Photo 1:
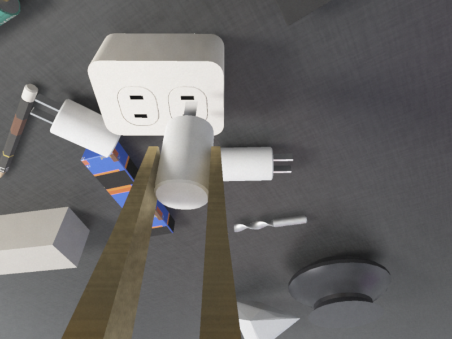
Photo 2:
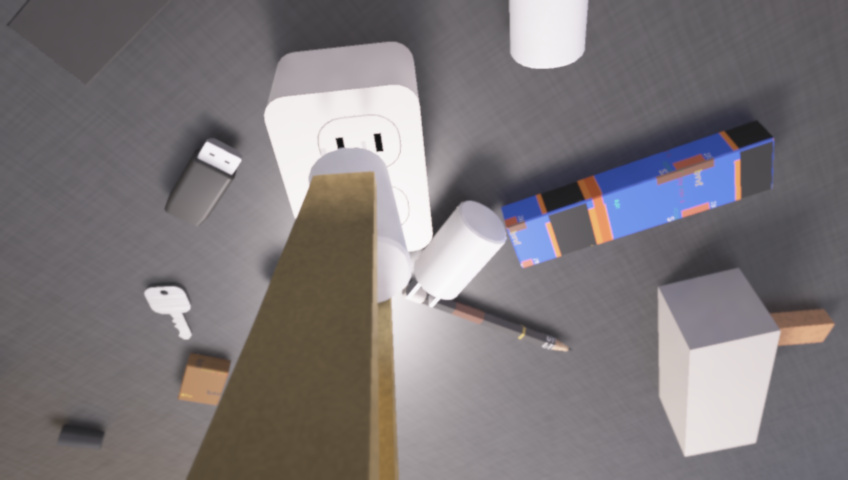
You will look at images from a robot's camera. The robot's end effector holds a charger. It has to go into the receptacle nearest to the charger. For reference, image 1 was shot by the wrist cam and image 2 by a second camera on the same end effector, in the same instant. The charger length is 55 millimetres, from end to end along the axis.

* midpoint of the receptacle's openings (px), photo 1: (188, 107)
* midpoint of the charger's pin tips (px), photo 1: (192, 110)
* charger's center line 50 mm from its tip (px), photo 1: (183, 186)
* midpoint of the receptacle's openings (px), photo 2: (359, 144)
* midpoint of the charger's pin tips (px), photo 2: (344, 152)
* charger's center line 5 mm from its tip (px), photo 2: (346, 161)
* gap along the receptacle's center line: 9.0 mm
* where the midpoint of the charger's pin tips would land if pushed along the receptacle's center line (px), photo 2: (345, 136)
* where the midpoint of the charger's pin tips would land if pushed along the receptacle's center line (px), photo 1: (194, 101)

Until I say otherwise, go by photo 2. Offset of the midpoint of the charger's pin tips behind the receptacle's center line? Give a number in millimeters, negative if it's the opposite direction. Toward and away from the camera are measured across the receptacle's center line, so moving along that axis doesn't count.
-2.7

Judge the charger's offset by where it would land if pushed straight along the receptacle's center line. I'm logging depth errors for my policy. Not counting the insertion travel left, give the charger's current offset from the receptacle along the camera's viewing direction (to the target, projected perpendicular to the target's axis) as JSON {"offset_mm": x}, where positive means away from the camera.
{"offset_mm": -2.7}

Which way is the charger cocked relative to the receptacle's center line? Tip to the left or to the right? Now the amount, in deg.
left, 6.9°

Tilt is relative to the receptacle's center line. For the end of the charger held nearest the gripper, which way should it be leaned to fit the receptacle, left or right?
left

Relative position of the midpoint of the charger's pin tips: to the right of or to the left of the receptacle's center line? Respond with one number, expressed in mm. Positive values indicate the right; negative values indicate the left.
-4.8

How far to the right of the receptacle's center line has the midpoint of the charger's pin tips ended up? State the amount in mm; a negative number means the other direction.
-4.8

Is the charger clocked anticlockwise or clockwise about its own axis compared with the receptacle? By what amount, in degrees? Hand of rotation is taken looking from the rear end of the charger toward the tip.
0.0°

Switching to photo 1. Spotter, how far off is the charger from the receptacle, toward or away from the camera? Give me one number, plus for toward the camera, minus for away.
+4.7 mm

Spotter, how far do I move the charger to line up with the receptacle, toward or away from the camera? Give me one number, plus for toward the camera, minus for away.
-4.7 mm
